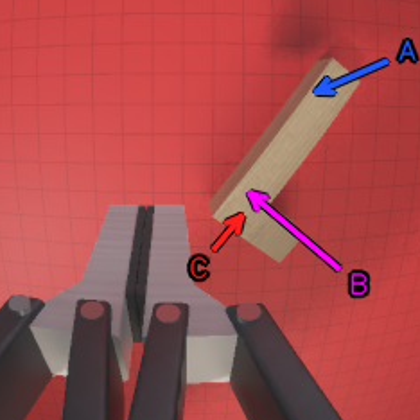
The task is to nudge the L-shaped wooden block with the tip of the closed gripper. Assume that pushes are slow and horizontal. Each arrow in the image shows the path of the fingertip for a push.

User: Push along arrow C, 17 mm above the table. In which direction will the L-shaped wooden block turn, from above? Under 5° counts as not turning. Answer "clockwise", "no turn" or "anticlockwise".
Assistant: no turn
